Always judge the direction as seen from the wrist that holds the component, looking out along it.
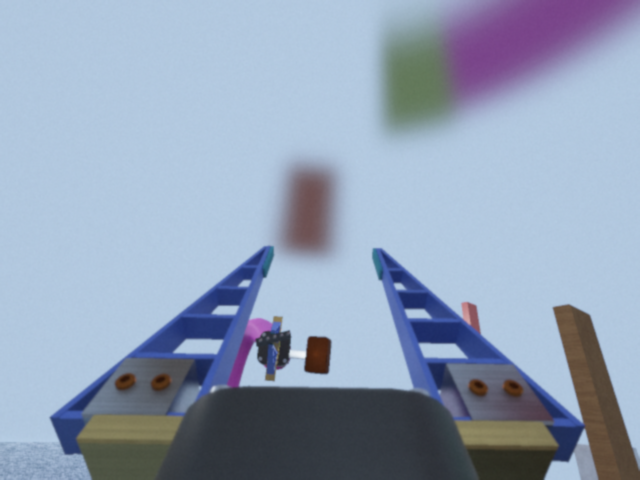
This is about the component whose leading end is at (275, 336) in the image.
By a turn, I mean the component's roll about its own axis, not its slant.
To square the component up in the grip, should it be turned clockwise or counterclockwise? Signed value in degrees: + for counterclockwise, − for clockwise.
+19
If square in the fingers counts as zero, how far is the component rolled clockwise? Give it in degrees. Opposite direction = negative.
+19
